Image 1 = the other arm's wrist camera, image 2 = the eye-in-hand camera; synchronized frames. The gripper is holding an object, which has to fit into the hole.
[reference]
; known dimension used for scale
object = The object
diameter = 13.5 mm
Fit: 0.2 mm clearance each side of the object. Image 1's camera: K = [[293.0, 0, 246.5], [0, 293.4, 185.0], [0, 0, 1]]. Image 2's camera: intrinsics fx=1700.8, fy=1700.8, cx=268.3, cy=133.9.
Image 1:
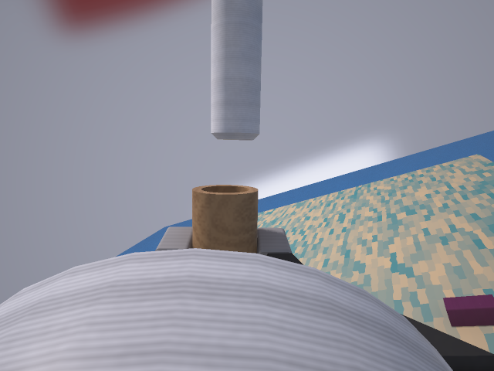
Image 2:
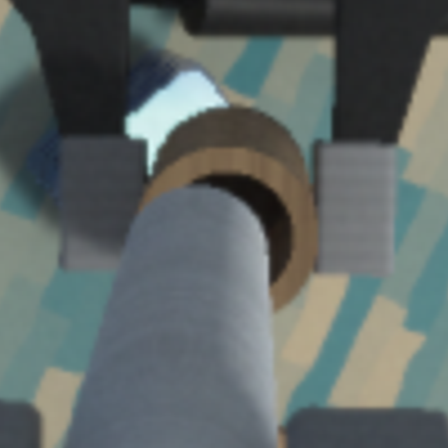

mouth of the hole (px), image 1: (225, 189)
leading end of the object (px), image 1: (235, 139)
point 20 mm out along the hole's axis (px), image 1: (226, 118)
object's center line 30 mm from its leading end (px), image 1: (236, 25)
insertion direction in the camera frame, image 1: [-0.02, 0.99, 0.13]
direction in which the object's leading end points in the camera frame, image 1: [-0.02, 0.99, 0.13]
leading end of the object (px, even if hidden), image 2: (196, 251)
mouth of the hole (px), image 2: (226, 237)
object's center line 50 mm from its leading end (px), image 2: (175, 427)
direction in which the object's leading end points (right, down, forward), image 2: [-0.01, -0.17, 0.99]
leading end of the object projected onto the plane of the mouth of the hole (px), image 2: (200, 219)
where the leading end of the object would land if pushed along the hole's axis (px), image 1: (234, 190)
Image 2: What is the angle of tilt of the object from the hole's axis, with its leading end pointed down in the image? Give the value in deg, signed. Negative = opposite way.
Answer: 0
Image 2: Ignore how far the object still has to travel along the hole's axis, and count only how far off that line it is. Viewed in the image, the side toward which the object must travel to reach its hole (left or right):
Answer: Right
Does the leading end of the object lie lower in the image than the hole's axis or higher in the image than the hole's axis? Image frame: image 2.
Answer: higher
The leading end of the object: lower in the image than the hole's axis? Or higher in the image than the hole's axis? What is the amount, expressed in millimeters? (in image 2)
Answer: higher, 1.9 mm
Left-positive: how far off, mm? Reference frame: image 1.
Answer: -2.7 mm
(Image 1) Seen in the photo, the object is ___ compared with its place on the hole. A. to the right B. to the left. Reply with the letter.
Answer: A
